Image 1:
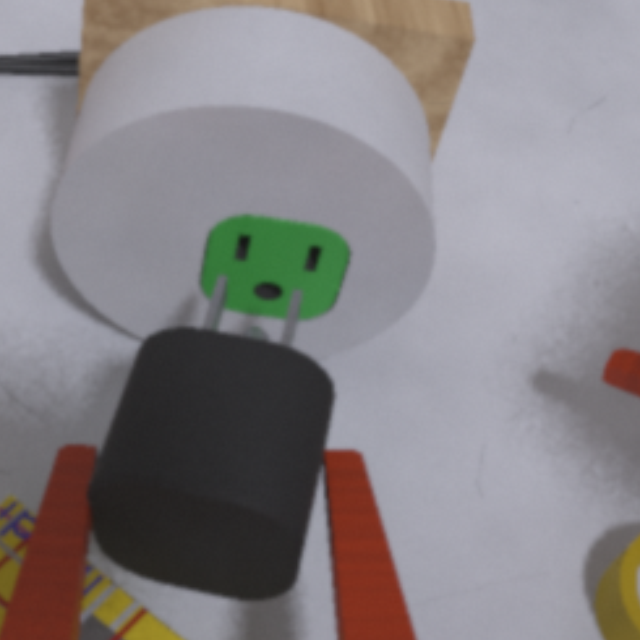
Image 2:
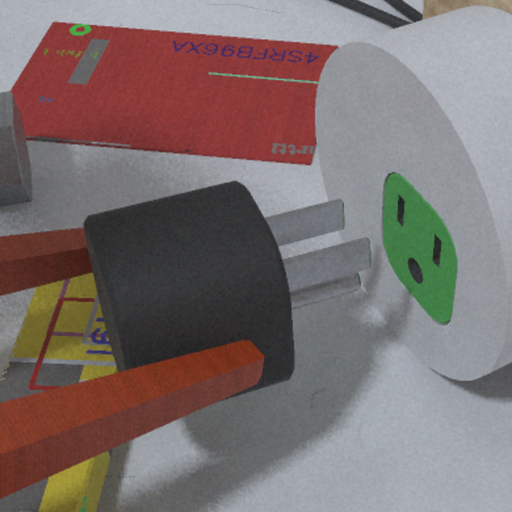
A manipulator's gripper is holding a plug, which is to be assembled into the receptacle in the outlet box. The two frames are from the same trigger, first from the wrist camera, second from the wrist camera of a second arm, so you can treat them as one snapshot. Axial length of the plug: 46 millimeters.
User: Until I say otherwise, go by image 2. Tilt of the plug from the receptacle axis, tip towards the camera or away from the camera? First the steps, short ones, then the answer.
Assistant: If it were straight, the plug would be seen about 69° from end-on
It's seen about 73° from end-on
Its rear end leans 73 - 69 = 4° away from the camera, so its tip points towards the camera
Answer: Towards

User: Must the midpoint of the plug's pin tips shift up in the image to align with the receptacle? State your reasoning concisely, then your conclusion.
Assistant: Tip at (356, 253), receptacle at (417, 249)
Gap along the axis ≈ 12.3 mm
Pushed straight in, it lands at (411, 231)
Its miss has a component of 18.8 px up in the image
Scale that way ≈ 5.18 px/mm
Offset = 18.8 / 5.18 = 3.6 mm
Answer: No

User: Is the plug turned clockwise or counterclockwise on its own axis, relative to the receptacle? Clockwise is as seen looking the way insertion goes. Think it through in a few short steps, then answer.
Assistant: Across its tip, its midline runs from (356, 219) to (357, 286)
Matched to the receptacle, that would run from (357, 222) to (355, 283)
So it's rolled about 6° counterclockwise
Answer: Counterclockwise

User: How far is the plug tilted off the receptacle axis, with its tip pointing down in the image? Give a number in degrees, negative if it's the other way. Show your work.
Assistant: Tip at (356, 253)
30 mm back along its center line: (201, 296)
If it were straight, that would be at (209, 313)
The difference has a component of 19.2 px up in the image
At about 5.65 px/mm, that's 19.2 / 5.65 = 3.4 mm
Its rear end leans asin(3.4 / 30) = 7° that way, so its tip points down in the image
Answer: 7
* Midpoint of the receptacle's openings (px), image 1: (273, 271)
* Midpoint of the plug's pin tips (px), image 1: (258, 312)
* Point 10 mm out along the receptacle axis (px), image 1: (269, 314)
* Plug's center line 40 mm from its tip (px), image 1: (202, 510)
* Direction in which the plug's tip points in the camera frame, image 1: [0.22, -0.61, 0.76]
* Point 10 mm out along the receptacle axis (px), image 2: (372, 268)
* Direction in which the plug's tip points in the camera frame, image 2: [0.91, -0.24, 0.33]
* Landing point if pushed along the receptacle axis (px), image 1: (263, 259)
